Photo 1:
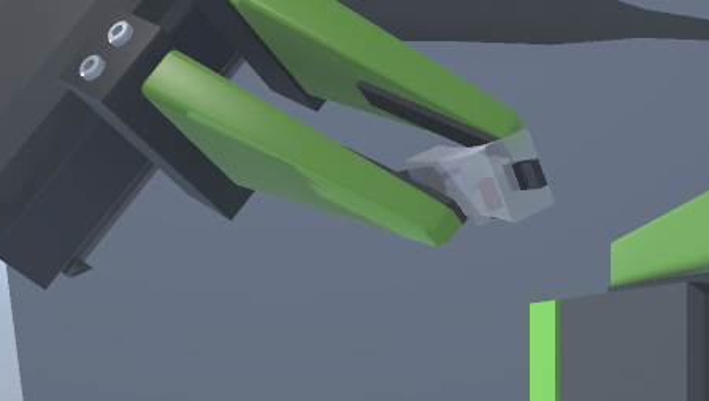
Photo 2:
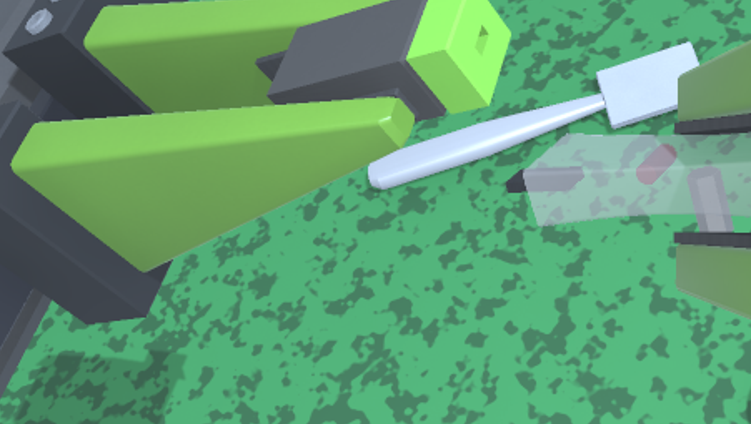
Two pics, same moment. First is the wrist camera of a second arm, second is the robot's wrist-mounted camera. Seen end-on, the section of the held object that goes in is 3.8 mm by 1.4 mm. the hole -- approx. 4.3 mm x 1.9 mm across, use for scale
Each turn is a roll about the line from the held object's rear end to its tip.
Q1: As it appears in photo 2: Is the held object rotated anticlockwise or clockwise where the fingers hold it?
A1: anticlockwise
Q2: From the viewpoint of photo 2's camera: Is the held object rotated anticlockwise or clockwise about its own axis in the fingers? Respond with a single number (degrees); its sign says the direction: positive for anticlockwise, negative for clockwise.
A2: +27.1
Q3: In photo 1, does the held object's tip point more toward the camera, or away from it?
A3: toward
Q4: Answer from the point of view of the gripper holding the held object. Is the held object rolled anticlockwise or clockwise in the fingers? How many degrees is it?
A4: anticlockwise, 27.1°
